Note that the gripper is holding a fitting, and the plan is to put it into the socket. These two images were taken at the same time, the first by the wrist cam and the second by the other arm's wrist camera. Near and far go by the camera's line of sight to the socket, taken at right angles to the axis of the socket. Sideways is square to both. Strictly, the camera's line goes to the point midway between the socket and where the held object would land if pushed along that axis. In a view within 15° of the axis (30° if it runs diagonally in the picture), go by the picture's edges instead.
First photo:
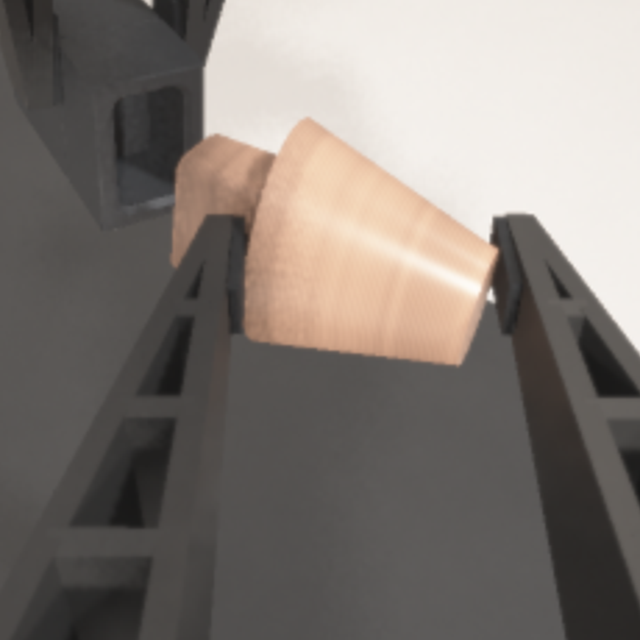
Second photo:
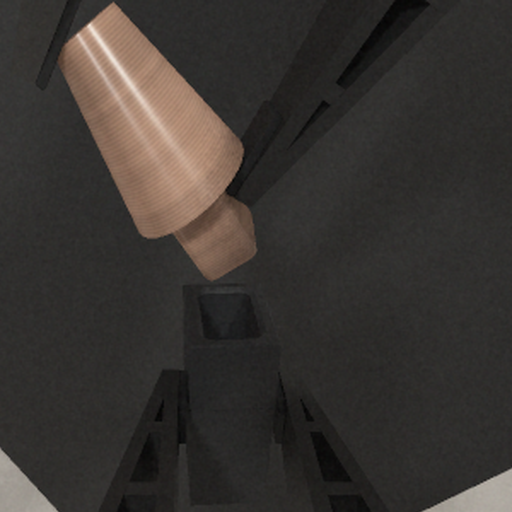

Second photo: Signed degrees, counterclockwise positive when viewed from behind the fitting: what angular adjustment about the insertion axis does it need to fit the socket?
+5
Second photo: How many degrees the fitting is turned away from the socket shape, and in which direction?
5° clockwise
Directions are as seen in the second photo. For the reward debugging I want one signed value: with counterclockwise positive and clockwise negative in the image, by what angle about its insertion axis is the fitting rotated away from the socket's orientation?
-5°
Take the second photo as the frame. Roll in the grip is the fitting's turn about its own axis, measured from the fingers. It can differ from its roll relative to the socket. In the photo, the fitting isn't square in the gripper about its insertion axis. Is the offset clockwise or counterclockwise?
Clockwise
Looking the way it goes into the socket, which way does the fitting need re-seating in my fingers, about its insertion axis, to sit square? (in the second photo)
Counterclockwise
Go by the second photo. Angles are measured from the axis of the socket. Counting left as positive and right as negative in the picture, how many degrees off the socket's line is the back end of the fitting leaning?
34°
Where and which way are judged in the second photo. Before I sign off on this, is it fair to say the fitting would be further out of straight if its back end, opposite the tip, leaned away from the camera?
No
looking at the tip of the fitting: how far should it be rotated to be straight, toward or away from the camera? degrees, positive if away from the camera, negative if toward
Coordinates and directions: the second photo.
-3°
